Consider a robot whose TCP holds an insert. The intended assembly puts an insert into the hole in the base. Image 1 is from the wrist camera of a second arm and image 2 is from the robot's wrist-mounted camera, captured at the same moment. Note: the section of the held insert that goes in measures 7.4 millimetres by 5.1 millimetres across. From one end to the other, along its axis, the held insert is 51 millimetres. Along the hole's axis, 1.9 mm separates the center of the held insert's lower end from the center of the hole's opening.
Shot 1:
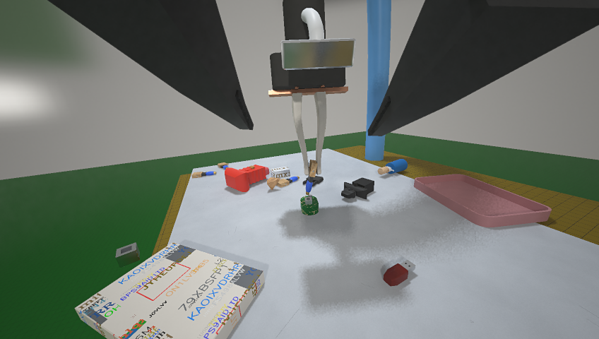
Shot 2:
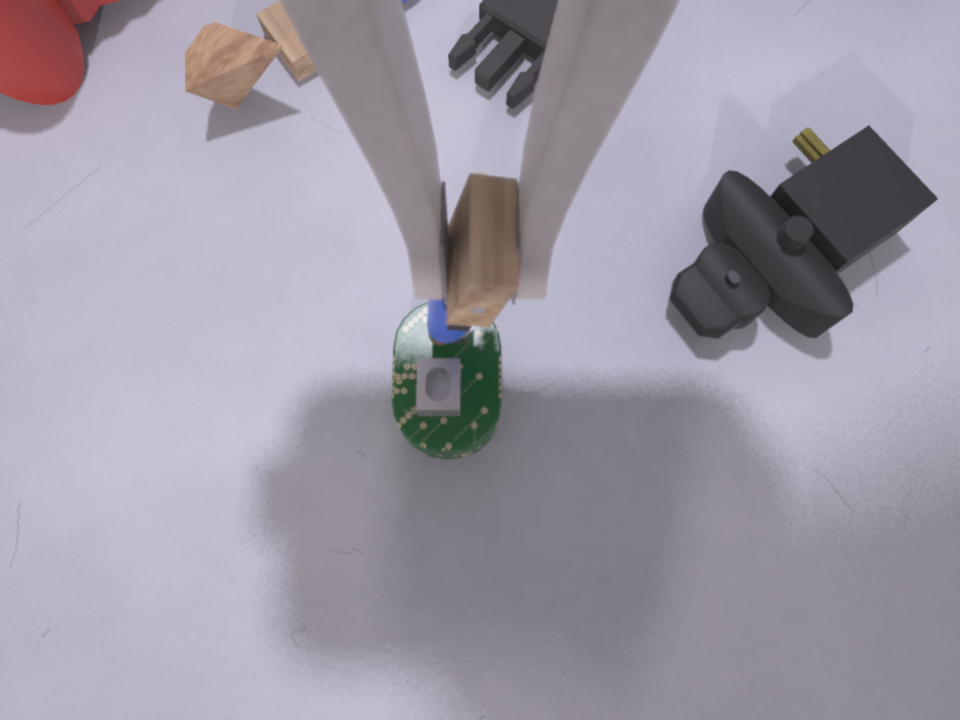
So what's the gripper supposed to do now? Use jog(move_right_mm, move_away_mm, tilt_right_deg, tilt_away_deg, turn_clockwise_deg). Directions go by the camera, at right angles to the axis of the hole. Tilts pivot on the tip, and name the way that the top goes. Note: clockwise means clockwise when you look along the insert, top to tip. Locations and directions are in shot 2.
jog(-2.5, -11.9, -13, 2, 0)
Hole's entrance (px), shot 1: (308, 198)
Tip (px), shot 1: (307, 194)
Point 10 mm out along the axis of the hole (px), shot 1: (308, 192)
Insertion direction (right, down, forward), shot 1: [0.05, 0.95, 0.32]
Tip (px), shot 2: (439, 330)
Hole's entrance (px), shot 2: (438, 384)
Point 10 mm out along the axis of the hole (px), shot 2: (435, 372)
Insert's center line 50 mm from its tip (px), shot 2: (491, 233)
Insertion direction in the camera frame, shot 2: [0.00, 0.28, 0.96]
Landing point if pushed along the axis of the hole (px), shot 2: (439, 332)
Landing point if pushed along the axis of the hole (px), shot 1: (307, 195)
